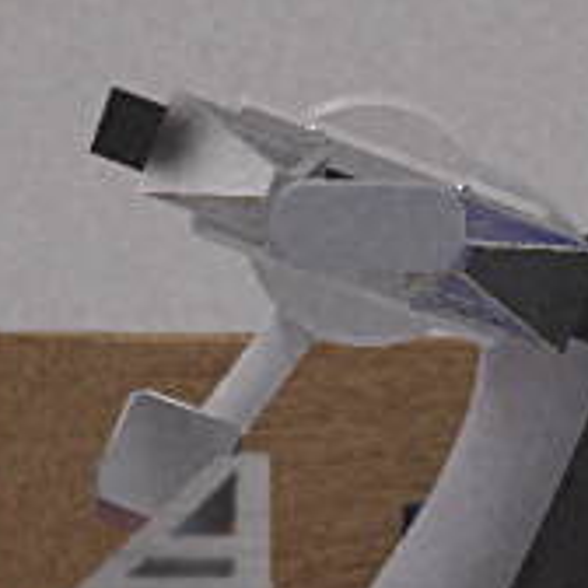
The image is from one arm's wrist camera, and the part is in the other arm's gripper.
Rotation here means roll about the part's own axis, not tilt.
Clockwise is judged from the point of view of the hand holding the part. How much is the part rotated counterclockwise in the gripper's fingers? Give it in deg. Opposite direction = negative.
-20
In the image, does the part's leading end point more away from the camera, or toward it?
toward
